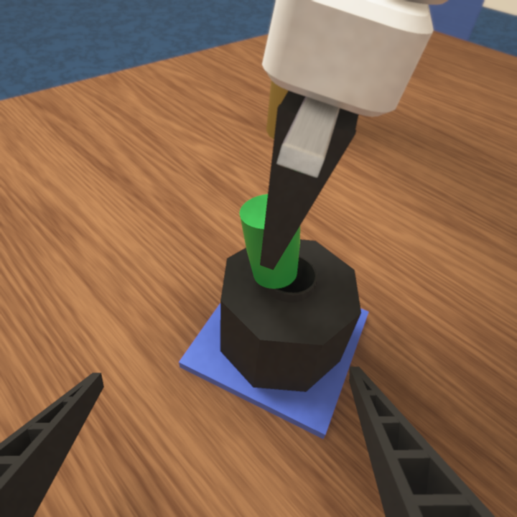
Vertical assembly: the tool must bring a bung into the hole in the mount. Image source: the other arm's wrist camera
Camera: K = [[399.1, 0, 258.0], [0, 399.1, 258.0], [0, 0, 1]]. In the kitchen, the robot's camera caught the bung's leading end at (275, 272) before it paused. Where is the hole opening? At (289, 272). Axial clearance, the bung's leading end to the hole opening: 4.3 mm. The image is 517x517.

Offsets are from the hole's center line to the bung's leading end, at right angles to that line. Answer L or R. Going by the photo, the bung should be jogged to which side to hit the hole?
R
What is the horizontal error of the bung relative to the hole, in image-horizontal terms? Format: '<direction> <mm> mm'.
left 7.8 mm
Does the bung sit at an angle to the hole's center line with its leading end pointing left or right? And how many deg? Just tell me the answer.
Right, 9.9 deg
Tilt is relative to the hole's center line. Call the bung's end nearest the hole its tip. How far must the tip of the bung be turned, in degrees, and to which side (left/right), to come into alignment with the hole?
9.9 degrees, left
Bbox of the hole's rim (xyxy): [264, 254, 315, 292]
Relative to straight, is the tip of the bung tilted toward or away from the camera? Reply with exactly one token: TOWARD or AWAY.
TOWARD
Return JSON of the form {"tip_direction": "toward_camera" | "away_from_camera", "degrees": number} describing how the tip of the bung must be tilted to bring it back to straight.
{"tip_direction": "away_from_camera", "degrees": 3.2}
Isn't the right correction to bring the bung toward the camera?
No
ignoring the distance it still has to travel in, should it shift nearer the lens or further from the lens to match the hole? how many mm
further from the lens, 5.8 mm
